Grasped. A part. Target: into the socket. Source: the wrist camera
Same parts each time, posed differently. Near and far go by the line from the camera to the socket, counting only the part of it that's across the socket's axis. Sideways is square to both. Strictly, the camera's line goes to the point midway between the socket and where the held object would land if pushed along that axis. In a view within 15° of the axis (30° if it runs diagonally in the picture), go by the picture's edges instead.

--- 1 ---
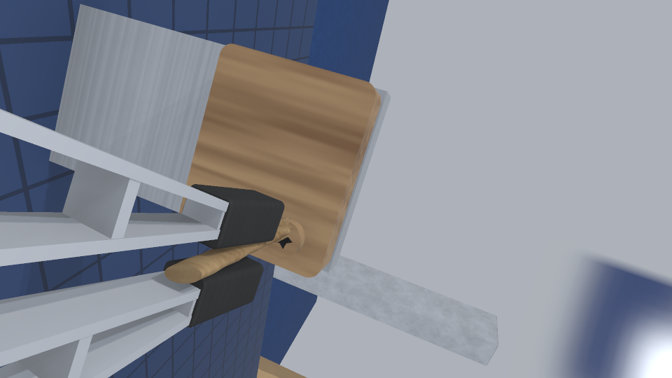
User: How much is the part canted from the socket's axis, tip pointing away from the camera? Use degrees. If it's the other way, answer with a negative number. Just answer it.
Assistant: 0
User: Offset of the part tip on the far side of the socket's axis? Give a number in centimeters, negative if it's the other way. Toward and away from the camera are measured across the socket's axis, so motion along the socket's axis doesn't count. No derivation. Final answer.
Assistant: -0.3
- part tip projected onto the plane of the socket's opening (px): [285, 226]

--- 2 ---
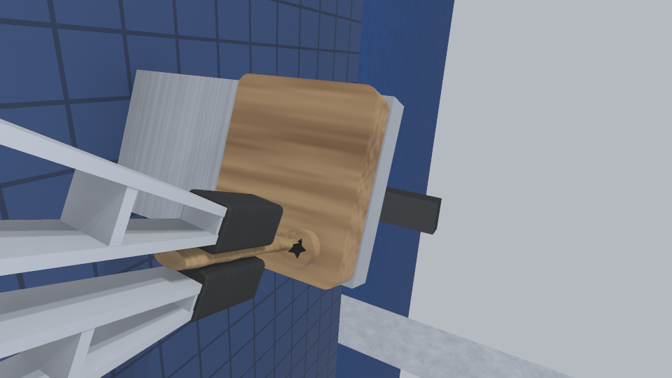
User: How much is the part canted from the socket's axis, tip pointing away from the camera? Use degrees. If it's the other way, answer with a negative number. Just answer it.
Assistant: 5
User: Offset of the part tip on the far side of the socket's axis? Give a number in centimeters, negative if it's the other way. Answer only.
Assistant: 0.2
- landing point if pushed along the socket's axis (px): [291, 239]

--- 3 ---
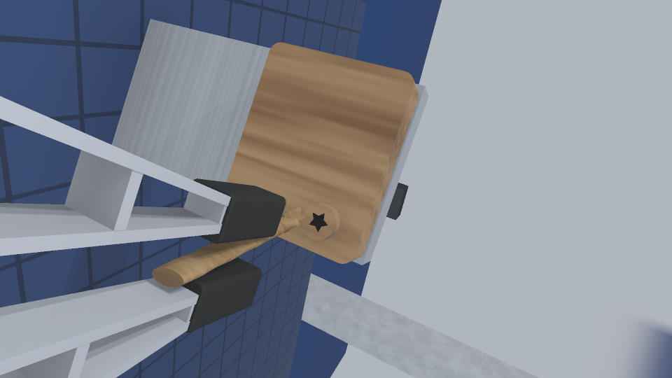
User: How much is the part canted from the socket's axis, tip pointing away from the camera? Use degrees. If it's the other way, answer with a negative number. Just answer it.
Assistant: -5
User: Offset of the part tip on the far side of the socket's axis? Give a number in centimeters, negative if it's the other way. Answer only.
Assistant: 0.5
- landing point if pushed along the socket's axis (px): [305, 215]

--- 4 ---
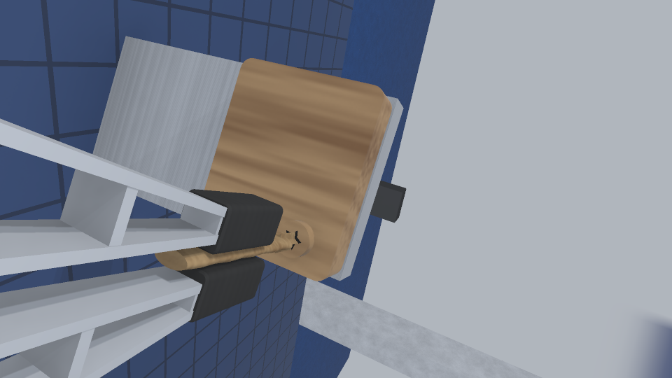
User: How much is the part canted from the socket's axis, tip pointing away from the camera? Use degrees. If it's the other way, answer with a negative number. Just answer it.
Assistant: 1
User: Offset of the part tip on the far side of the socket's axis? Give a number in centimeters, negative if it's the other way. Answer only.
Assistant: 0.0
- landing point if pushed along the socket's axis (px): [292, 239]

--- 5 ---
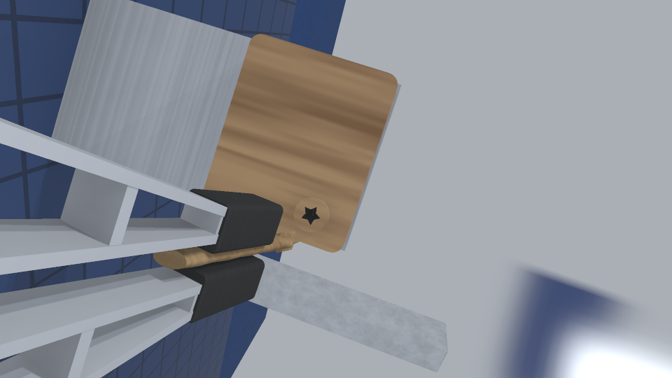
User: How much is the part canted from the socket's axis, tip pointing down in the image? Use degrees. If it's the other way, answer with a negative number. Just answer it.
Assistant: 5
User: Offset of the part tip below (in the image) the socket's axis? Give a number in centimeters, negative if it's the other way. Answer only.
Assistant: 0.7
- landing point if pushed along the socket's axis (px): [297, 234]

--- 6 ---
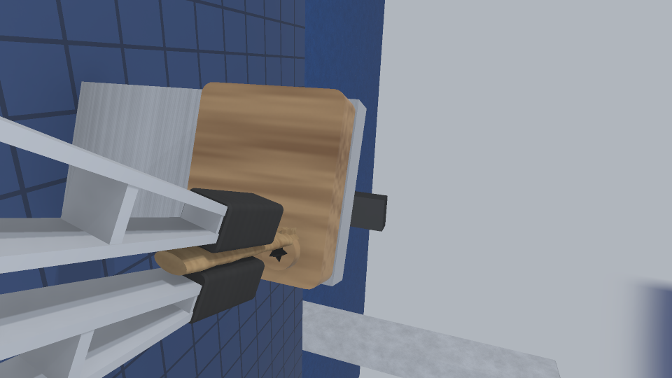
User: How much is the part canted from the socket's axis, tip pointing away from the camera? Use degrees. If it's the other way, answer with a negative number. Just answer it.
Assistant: -3
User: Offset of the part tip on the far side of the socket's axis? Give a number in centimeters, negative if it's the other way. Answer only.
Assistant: -0.6
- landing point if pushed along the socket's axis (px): [291, 235]

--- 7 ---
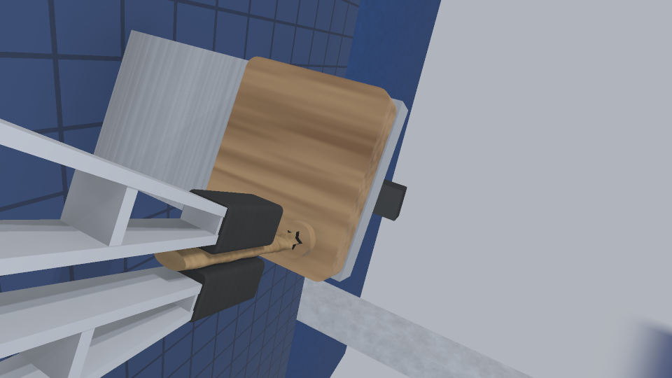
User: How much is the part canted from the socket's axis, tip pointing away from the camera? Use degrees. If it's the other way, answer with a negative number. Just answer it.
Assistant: 0
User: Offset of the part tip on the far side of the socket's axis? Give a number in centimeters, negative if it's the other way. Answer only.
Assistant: 0.0
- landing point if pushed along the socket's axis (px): [293, 239]

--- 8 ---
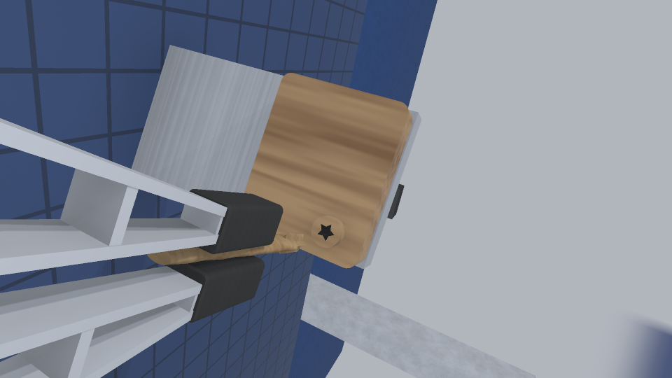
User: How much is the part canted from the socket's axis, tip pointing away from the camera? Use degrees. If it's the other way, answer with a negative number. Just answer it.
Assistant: -7
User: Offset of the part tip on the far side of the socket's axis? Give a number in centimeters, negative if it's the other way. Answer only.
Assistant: 0.1
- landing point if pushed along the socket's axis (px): [325, 236]
